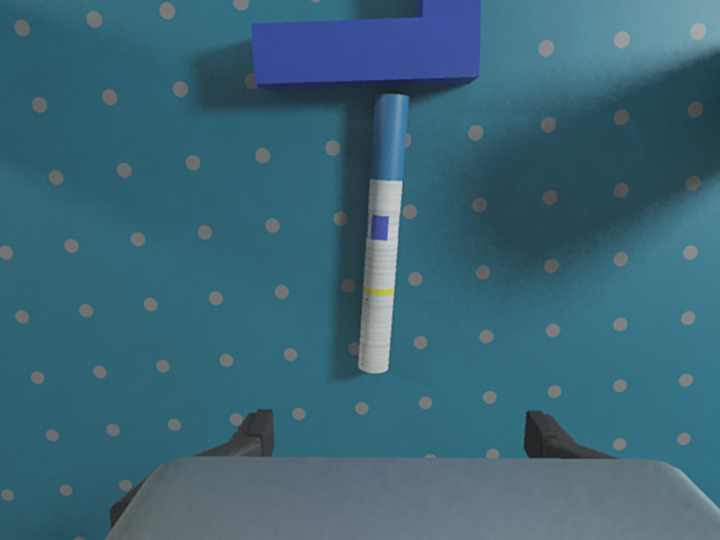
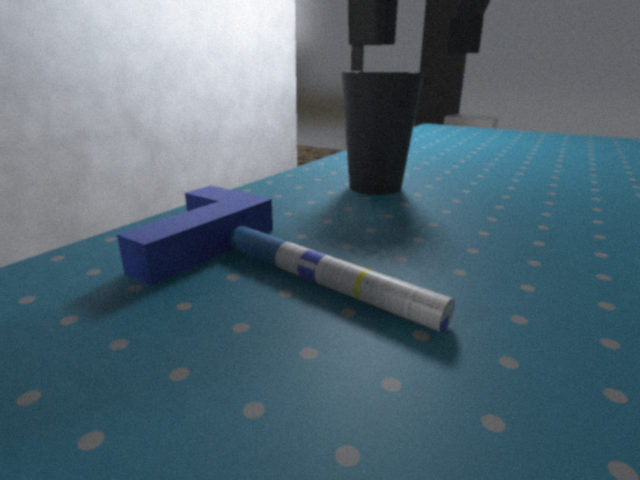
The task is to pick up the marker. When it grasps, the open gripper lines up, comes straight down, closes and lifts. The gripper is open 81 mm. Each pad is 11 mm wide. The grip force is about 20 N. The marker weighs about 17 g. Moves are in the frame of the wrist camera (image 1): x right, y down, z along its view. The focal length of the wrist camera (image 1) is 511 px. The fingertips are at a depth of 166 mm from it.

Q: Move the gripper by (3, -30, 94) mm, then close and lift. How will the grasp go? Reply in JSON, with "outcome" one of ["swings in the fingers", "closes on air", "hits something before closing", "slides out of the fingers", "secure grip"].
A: {"outcome": "closes on air"}

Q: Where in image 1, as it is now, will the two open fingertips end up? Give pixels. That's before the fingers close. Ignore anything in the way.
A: (310, 312) and (470, 313)
